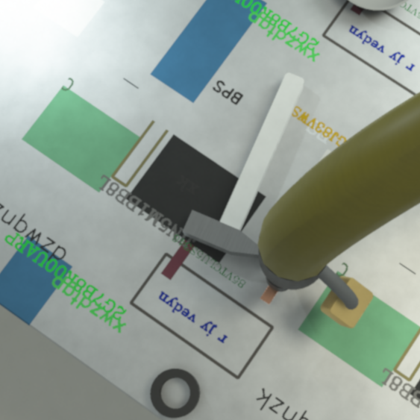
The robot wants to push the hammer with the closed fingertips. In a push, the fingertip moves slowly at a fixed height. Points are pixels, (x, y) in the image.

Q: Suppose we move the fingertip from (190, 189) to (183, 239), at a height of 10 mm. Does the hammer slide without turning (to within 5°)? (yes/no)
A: no
